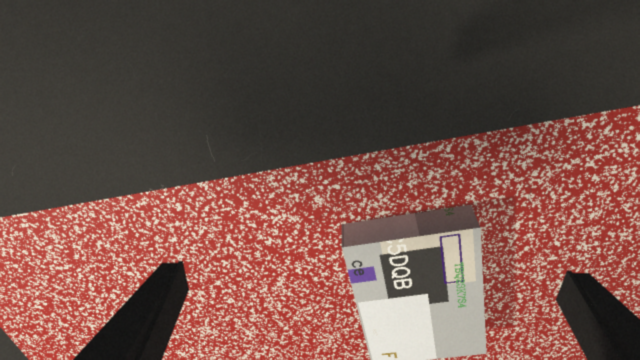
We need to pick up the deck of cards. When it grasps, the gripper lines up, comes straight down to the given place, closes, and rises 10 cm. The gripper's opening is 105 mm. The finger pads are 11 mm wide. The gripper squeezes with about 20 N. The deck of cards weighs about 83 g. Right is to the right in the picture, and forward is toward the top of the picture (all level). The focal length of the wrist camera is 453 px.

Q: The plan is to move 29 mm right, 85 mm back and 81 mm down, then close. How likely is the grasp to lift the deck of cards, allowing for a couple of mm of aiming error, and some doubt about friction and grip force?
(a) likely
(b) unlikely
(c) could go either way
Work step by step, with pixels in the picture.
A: Open fingertips: [308, 286] and [507, 291]
Their height above the table: 9 mm
Way in: clear.
The fingers overlap it by 9 mm from their tips.
Width at the pads: 67 mm
Once gripped, the pads press on it about 10° from head-on.
Weight: about 83 g
Center of mass: [417, 291], 2 mm horizontally from the middle of where it's gripped
The pads can hold that.
Answer: a

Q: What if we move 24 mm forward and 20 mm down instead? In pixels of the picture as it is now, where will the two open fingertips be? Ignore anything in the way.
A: [193, 166] and [555, 172]

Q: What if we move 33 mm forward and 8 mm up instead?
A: [155, 195] and [615, 205]

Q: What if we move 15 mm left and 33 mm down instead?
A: [171, 206] and [476, 212]

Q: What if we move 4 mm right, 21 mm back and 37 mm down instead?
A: [233, 248] and [514, 254]

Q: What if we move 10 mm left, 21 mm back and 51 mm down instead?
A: [206, 223] and [467, 229]

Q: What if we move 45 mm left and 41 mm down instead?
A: [97, 190] and [385, 196]
